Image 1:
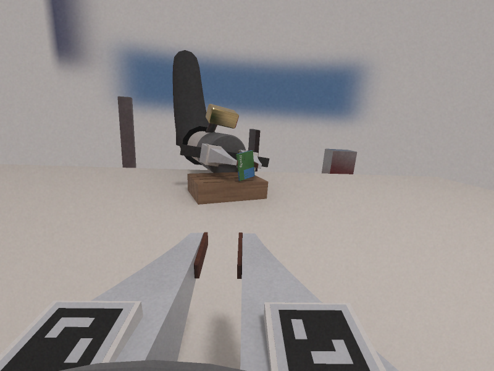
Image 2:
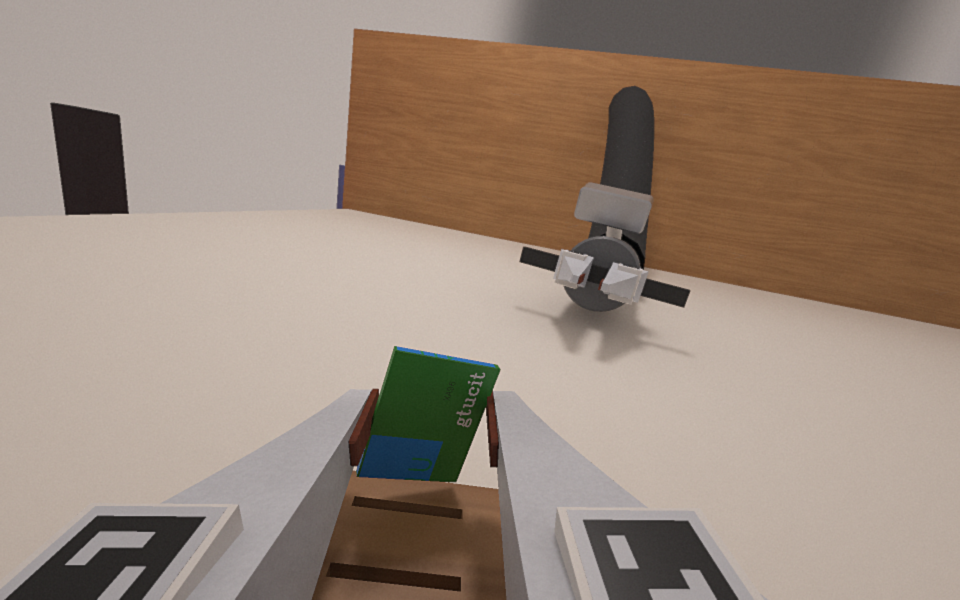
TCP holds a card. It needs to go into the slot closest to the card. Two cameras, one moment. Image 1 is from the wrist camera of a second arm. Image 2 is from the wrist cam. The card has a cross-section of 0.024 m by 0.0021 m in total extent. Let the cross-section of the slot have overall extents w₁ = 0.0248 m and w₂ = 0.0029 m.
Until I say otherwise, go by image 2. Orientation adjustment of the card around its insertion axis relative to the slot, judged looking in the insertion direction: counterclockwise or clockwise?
clockwise
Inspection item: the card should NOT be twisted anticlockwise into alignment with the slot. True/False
True
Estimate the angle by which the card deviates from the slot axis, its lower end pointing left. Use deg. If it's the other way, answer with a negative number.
+10
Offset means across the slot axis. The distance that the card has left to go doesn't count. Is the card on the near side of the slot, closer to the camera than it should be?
No
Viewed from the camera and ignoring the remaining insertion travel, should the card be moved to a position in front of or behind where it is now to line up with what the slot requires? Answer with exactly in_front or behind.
in_front
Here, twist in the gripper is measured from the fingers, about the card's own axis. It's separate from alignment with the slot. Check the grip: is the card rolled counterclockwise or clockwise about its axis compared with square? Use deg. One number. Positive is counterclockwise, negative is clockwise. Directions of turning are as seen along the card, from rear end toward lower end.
+17
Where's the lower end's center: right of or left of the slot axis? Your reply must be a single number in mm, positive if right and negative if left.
-1
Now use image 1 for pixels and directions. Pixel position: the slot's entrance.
(244, 180)
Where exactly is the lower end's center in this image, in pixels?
(247, 178)
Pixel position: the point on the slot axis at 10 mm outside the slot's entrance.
(244, 172)
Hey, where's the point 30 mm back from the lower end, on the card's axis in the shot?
(244, 153)
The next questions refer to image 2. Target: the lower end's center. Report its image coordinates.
(407, 477)
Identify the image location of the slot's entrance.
(408, 507)
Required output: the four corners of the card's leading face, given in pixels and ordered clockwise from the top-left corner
(355, 470), (454, 476), (456, 483), (356, 477)
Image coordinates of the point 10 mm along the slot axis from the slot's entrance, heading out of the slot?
(413, 471)
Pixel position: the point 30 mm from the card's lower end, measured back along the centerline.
(447, 365)
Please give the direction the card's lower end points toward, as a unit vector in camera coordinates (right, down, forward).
[-0.32, 0.91, 0.27]
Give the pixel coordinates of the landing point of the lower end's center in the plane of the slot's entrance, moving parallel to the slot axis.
(405, 491)
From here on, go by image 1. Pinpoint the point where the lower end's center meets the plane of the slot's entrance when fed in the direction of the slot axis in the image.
(246, 181)
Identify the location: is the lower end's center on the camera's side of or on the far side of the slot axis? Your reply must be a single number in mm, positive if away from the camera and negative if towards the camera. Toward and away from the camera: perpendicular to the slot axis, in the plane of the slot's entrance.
-4
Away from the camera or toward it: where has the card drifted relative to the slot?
Toward it
